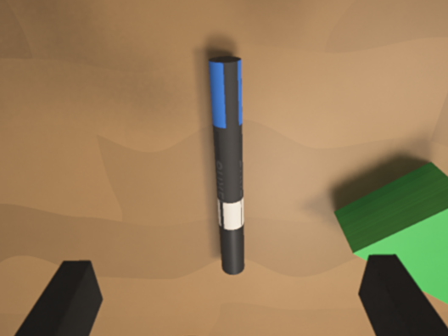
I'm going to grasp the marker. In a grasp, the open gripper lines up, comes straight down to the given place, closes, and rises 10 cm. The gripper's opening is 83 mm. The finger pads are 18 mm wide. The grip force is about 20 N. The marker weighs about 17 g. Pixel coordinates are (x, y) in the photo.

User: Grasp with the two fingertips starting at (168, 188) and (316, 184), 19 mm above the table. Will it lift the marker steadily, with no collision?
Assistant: No.
